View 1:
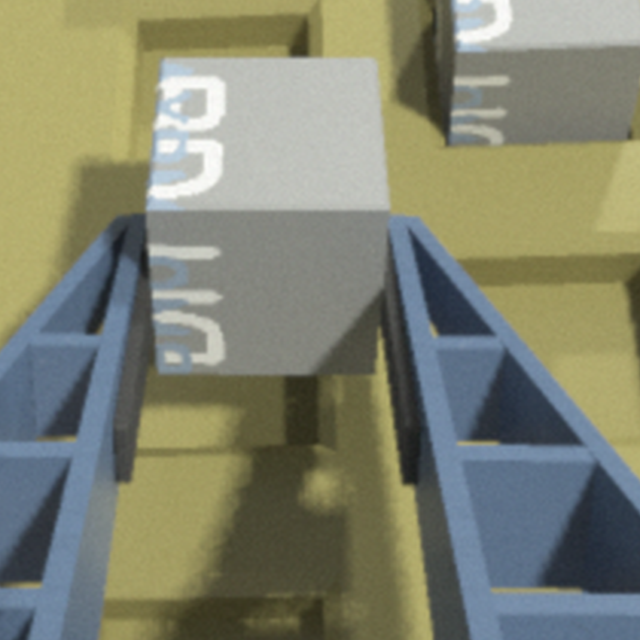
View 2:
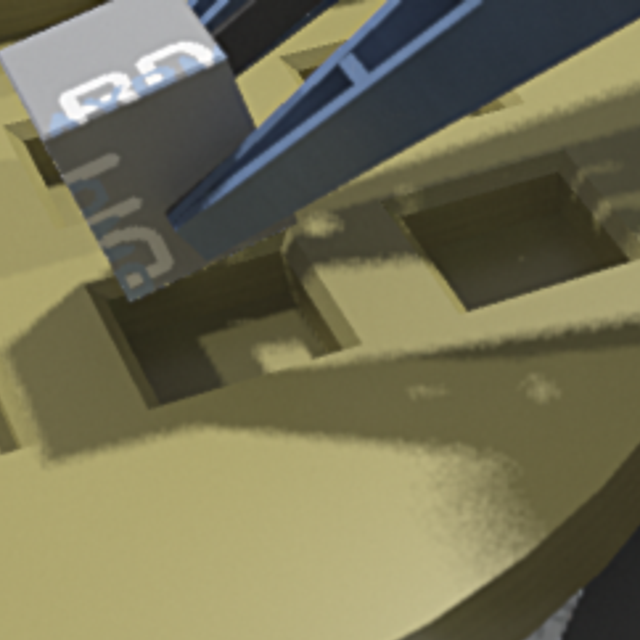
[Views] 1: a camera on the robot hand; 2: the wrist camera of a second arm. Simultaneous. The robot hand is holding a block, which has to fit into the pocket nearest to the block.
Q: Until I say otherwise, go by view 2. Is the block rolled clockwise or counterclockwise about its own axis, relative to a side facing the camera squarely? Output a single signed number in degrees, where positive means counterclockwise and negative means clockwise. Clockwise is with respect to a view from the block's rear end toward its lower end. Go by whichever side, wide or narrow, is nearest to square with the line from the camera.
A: 3

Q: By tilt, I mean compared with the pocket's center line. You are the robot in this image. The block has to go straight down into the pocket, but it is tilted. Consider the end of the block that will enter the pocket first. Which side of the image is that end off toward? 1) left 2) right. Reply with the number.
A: 2

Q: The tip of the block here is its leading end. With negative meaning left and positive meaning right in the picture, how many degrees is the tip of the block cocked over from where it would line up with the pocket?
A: 12°

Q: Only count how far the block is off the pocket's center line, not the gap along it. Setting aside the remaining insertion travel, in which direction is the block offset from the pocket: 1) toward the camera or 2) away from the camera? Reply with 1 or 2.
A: 2

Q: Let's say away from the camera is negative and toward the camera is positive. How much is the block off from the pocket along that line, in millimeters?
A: -6.9 mm

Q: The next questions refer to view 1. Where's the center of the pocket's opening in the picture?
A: (213, 344)

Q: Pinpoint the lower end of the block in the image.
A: (267, 296)

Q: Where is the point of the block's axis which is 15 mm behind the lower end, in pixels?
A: (267, 201)

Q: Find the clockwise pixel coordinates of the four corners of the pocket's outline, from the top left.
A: (117, 260), (314, 254), (318, 437), (104, 441)

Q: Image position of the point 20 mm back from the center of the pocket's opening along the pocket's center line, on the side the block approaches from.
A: (197, 255)

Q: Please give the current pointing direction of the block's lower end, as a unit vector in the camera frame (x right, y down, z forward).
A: [0.01, 0.74, 0.67]

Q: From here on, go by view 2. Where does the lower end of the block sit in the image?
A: (188, 219)

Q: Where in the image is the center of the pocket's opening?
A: (221, 314)

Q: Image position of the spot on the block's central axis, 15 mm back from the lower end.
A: (142, 125)

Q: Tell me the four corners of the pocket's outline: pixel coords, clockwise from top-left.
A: (102, 288), (278, 238), (343, 340), (158, 396)

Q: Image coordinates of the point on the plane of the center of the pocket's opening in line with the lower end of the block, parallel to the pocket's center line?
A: (203, 285)

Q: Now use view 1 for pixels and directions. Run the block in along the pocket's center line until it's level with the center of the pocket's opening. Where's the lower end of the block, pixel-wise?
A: (272, 341)

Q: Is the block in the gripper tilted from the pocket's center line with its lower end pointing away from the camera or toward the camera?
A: toward
